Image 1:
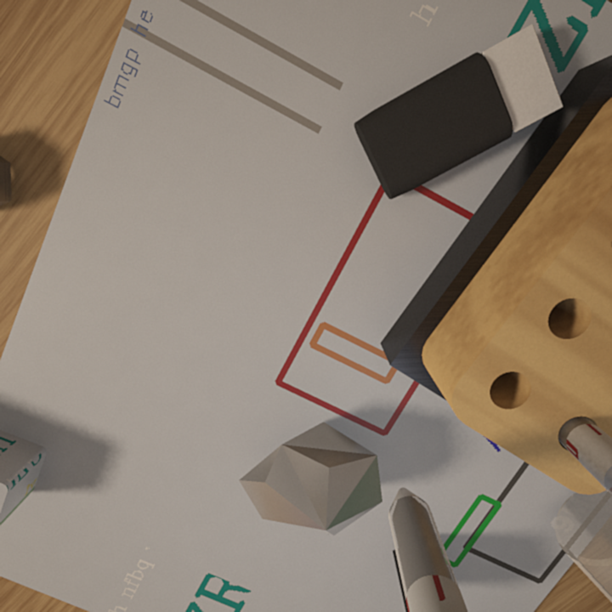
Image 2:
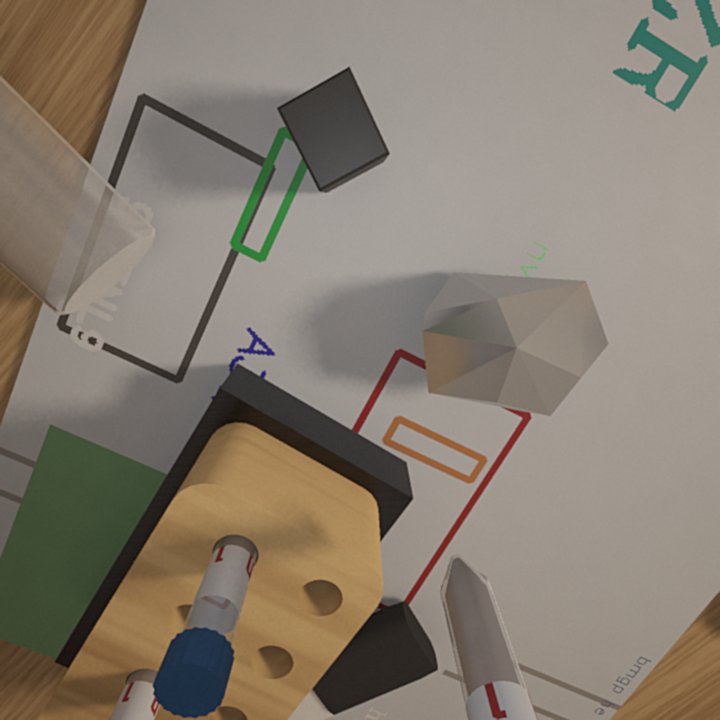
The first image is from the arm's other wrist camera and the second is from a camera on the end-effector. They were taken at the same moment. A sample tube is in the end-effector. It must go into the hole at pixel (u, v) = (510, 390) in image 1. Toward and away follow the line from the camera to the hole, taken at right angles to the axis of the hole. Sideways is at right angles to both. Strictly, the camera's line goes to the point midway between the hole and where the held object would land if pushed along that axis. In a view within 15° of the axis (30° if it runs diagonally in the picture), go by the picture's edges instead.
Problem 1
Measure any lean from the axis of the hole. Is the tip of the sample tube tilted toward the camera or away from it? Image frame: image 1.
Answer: away

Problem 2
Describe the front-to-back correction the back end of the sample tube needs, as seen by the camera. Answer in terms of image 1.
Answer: Leaning away from the camera

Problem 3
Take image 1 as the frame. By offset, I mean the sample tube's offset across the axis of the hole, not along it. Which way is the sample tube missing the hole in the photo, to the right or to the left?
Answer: It's missing it to the left.

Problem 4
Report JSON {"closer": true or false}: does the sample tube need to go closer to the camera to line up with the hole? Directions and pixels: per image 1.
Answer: {"closer": true}
